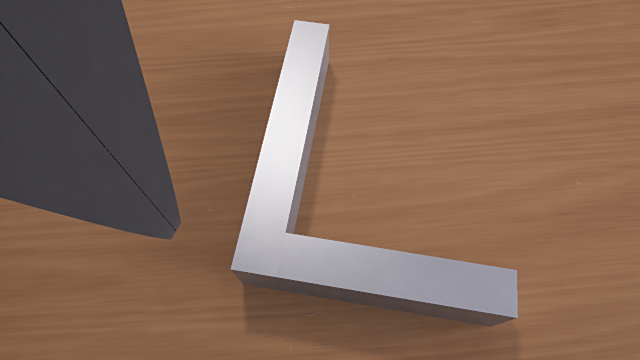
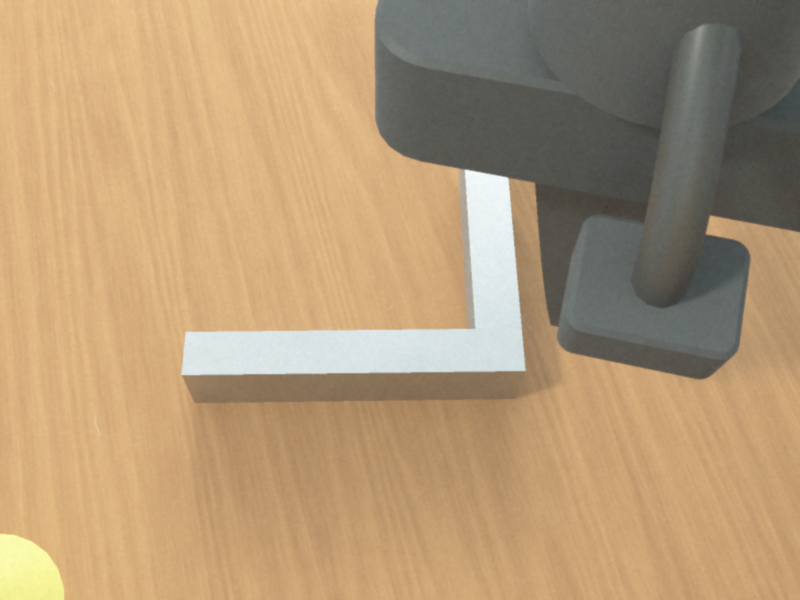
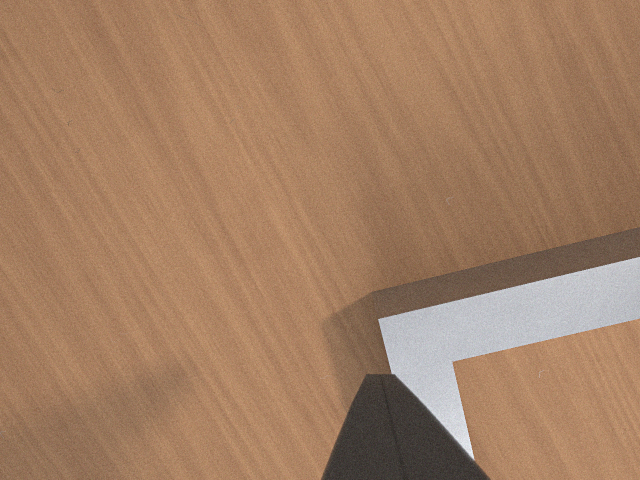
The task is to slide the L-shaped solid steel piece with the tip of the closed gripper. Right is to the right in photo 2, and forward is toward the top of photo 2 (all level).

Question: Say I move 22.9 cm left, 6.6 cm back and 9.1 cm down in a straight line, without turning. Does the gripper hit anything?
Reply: No.
